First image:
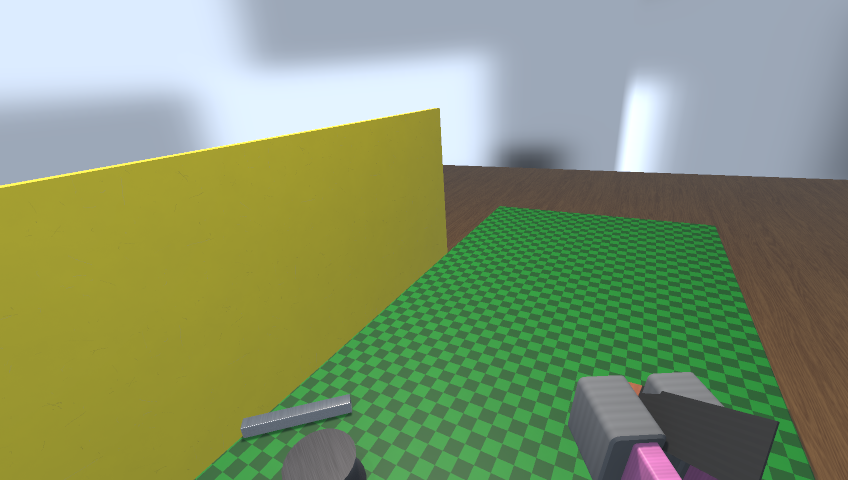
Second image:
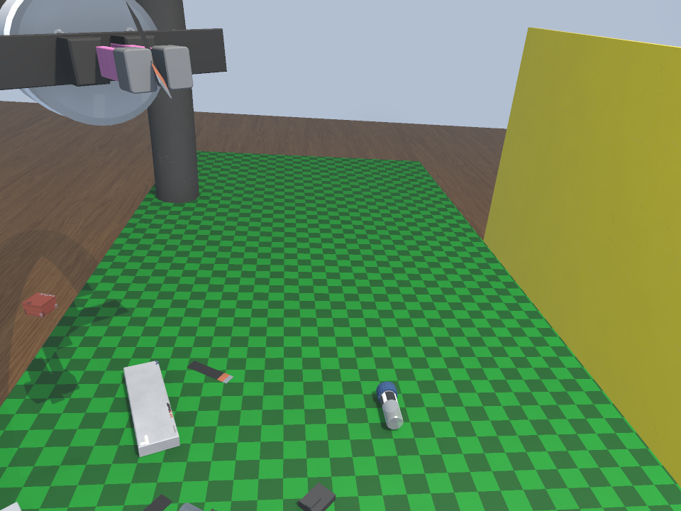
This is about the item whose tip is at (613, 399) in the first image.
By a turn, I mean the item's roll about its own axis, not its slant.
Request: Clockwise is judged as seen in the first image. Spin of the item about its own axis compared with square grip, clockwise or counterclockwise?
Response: clockwise

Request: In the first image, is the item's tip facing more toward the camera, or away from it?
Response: away
